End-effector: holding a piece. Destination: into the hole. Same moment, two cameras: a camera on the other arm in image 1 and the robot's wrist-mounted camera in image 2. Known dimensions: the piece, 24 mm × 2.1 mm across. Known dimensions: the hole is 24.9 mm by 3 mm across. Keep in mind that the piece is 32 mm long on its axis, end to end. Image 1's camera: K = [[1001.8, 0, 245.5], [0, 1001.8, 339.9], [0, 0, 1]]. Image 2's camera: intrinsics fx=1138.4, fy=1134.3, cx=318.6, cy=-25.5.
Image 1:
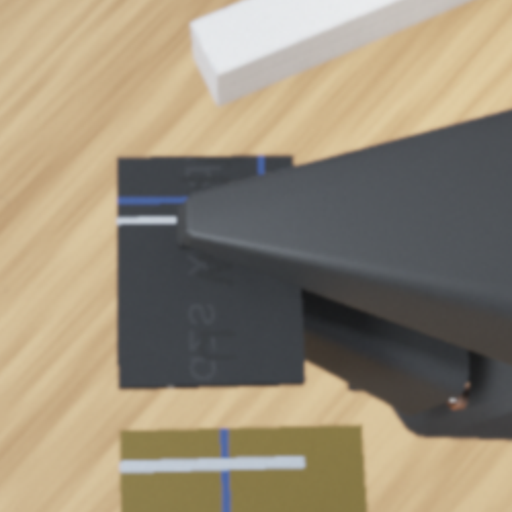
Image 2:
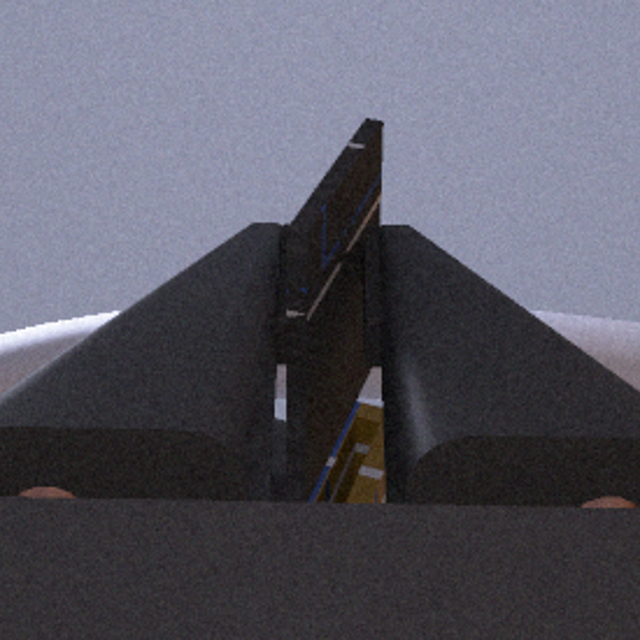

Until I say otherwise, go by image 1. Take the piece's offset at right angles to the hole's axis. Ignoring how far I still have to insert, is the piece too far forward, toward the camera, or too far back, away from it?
It's too far forward.

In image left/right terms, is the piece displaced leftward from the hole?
Yes

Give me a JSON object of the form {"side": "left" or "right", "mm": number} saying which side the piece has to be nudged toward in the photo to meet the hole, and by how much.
{"side": "right", "mm": 3}
